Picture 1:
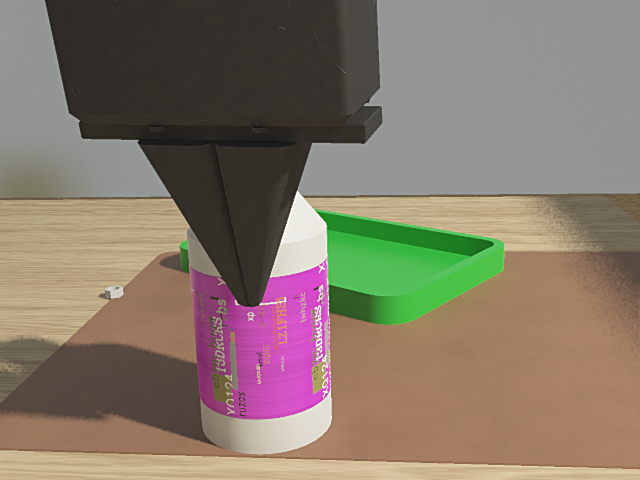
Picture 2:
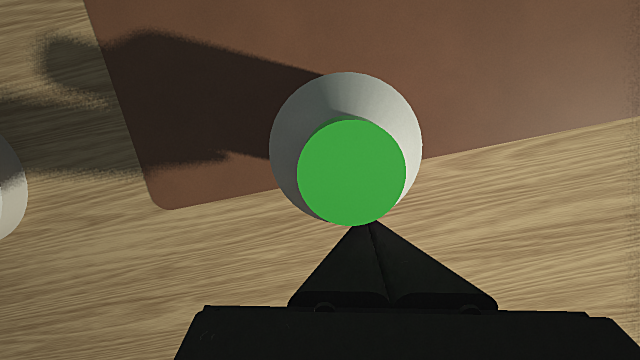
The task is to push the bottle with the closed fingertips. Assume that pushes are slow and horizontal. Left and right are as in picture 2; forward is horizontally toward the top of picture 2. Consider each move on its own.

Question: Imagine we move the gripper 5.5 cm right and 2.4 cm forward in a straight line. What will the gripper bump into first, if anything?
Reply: Nothing

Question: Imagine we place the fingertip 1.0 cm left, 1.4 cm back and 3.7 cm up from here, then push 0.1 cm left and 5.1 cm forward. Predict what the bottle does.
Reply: It starts to tip over.
